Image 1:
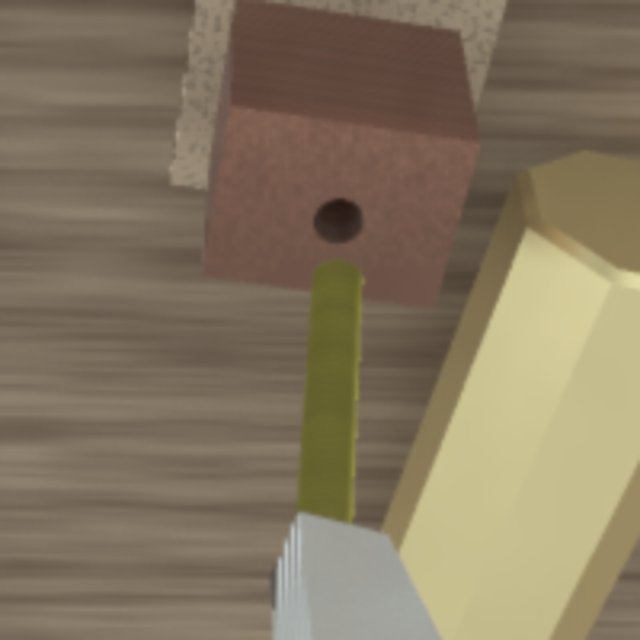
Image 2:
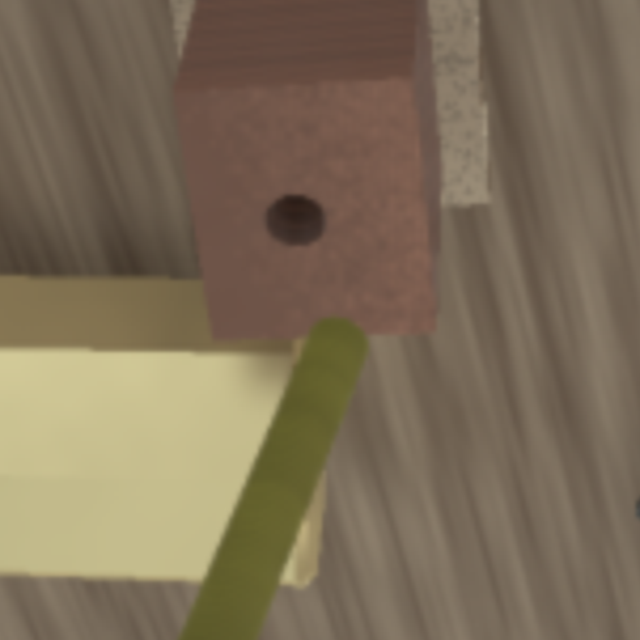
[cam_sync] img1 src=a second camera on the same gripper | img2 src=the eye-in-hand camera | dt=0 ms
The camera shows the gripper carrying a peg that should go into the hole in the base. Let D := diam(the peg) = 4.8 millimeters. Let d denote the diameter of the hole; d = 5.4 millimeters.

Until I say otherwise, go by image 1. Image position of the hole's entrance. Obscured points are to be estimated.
(338,221)

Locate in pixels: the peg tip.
(337,275)

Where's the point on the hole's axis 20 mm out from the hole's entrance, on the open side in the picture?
(343,325)

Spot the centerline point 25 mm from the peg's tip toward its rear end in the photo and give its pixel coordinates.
(326,468)

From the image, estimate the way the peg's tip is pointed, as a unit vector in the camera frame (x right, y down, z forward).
[0.09, -0.80, 0.59]

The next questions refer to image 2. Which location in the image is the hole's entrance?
(295,220)

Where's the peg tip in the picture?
(340,338)

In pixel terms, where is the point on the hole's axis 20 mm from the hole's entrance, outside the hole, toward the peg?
(276,361)

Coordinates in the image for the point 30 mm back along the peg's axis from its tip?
(236,594)

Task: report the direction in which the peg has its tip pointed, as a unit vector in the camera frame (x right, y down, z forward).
[0.33, -0.51, 0.79]

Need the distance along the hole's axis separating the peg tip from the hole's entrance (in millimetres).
19.5 mm

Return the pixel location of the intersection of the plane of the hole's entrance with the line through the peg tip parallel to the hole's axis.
(353,201)

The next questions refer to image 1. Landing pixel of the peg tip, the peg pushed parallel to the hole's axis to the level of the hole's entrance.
(332,175)

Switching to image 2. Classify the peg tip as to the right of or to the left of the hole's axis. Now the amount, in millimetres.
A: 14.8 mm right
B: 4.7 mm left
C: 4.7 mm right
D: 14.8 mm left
C

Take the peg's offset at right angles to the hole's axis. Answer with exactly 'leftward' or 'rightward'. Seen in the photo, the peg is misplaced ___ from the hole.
rightward

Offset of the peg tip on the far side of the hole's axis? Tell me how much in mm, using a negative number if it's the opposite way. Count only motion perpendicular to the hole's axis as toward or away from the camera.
-2.6

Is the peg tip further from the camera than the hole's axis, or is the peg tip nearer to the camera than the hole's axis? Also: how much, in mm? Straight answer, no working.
Nearer, 2.6 mm
